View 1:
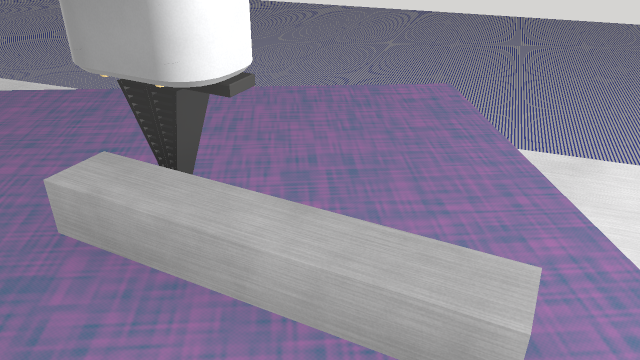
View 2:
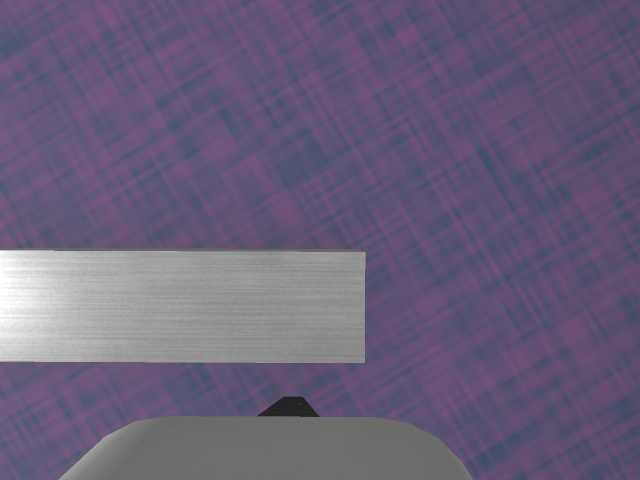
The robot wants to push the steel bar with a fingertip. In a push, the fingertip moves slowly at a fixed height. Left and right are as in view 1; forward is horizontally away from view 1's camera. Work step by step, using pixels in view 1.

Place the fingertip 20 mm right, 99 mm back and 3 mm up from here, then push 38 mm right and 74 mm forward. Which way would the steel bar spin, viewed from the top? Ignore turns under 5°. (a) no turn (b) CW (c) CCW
Center of mass: (260, 247)
Path: (166, 295) to (281, 197)
Looking along the push, its line passes 19 mm left of the center of mass.
Pushing on the left turns it clockwise.
Answer: b
